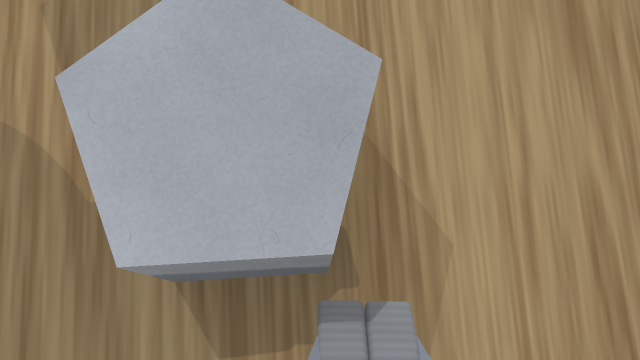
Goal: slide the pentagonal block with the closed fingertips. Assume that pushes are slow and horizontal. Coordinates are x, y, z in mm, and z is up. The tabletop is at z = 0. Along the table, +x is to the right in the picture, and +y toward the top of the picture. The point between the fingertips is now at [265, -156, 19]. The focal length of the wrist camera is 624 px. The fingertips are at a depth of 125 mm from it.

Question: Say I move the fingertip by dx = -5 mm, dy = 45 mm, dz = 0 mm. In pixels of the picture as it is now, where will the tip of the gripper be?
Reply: [336, 108]

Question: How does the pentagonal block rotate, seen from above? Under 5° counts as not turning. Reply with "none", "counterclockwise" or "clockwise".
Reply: counterclockwise

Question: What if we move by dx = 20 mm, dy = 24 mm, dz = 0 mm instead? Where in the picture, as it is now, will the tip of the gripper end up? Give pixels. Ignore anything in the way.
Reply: [455, 205]

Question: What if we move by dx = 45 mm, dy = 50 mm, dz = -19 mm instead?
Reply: [535, 113]

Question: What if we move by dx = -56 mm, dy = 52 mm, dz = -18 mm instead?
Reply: [127, 105]
